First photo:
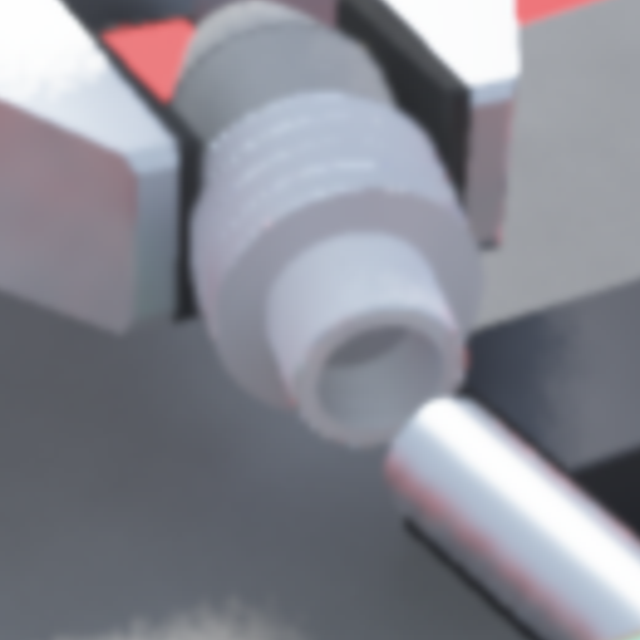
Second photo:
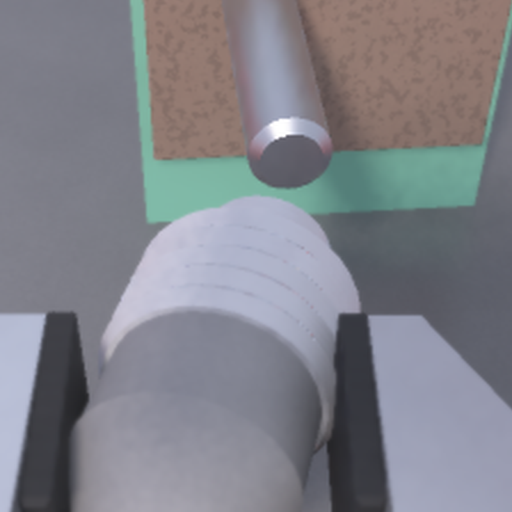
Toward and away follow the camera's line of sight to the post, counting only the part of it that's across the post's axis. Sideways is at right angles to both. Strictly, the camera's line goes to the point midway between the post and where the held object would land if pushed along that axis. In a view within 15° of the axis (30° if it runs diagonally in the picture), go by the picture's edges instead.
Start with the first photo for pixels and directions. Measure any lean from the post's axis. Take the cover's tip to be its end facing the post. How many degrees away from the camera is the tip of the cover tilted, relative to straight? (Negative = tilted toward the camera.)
-8°
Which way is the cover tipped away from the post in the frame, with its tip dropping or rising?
dropping
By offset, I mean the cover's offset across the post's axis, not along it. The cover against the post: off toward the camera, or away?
away
